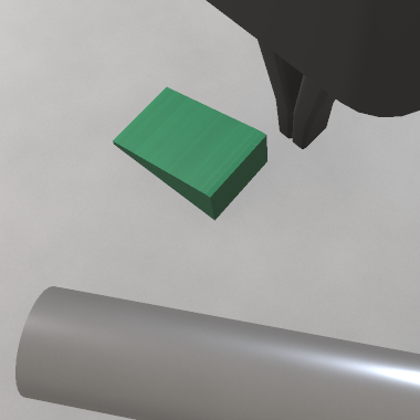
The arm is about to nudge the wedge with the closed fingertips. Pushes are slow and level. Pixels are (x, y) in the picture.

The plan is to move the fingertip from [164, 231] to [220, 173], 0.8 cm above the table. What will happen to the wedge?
It slides, and turns counterclockwise by about 25° (seen from above).
